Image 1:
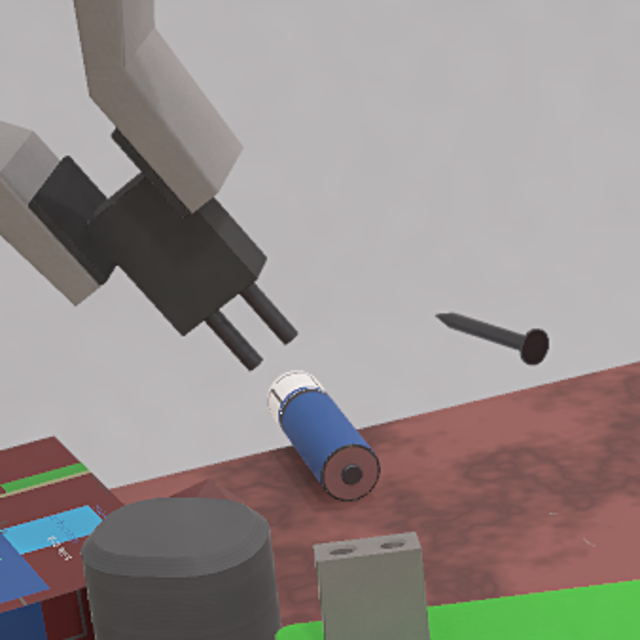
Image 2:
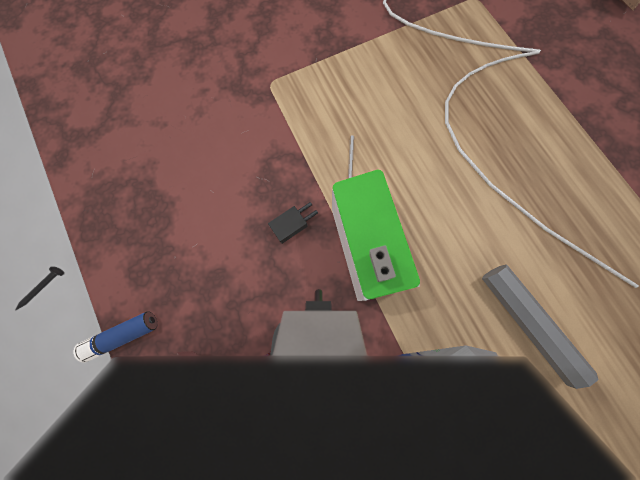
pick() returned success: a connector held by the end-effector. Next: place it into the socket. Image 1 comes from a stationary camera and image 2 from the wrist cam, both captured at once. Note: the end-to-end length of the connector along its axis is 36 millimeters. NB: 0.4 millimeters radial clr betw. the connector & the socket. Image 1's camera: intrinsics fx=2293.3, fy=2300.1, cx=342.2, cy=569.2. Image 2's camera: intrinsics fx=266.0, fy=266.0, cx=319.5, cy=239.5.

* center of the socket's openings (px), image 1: (366, 546)
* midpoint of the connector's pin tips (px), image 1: (273, 352)
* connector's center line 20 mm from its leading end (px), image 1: (194, 262)
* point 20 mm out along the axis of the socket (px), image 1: (353, 424)
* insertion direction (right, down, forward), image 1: [0.11, 0.94, 0.33]
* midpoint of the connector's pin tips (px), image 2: (318, 300)
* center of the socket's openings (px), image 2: (382, 262)
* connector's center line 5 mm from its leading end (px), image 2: (318, 308)
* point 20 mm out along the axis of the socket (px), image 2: (385, 258)
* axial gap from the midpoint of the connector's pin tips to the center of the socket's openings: 25.3 mm
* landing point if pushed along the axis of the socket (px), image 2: (327, 299)
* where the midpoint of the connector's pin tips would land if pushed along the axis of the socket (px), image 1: (291, 496)
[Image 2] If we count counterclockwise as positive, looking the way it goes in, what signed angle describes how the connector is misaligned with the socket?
-17°
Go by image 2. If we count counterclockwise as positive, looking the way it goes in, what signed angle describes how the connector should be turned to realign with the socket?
17°
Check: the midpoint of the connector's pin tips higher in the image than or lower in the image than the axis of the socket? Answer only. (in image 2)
lower
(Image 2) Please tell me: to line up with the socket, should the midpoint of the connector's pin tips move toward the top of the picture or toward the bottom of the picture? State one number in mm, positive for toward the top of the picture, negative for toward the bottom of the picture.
17.8
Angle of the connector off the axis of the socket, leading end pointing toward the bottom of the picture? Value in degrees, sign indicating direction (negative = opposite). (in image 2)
-33
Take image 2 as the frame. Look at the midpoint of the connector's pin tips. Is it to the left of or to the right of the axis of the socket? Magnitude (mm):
28.0 mm left
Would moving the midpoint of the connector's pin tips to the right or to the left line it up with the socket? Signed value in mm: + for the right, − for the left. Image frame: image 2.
28.0
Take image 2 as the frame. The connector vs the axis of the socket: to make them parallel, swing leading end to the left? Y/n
no
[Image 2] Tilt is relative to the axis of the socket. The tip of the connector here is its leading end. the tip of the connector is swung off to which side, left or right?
left
